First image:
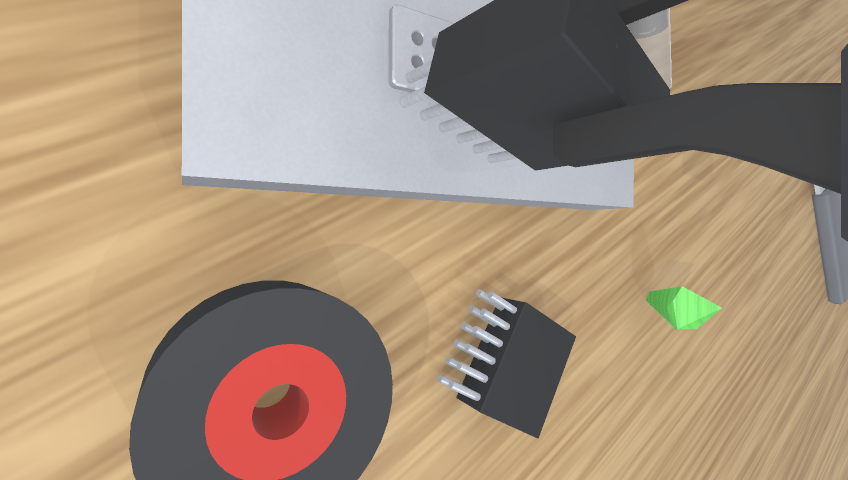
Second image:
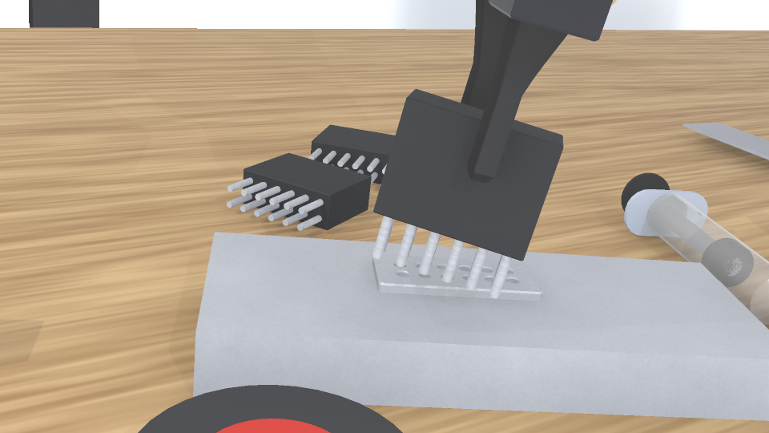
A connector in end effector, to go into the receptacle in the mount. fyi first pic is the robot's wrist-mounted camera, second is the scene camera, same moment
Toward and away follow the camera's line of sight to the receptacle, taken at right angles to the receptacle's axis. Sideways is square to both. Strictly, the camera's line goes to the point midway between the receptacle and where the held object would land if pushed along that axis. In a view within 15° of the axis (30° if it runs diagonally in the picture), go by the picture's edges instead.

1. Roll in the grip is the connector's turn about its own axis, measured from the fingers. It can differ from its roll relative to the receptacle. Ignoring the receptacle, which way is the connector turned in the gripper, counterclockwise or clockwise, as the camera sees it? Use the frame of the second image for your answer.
It's turned clockwise in the gripper.
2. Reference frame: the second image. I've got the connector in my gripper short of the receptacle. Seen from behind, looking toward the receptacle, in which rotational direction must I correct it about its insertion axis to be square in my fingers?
Counter-clockwise
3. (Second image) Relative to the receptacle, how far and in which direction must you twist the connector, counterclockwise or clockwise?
Twist it 17° counterclockwise.
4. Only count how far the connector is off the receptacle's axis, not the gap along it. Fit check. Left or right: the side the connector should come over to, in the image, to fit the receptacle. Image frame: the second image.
Right
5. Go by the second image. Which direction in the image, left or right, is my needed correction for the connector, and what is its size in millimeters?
Right, 4.3 mm
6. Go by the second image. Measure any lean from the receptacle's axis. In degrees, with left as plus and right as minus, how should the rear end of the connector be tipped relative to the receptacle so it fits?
+9°
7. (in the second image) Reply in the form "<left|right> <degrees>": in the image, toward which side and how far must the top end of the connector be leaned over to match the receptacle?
left 9
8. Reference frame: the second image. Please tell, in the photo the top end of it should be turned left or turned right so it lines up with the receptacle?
left
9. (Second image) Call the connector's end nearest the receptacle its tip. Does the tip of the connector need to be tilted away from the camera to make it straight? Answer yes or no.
yes
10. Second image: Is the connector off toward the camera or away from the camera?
toward the camera
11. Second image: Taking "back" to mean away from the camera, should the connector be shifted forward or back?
back
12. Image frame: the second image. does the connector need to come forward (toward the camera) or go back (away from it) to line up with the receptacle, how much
back, 17.8 mm
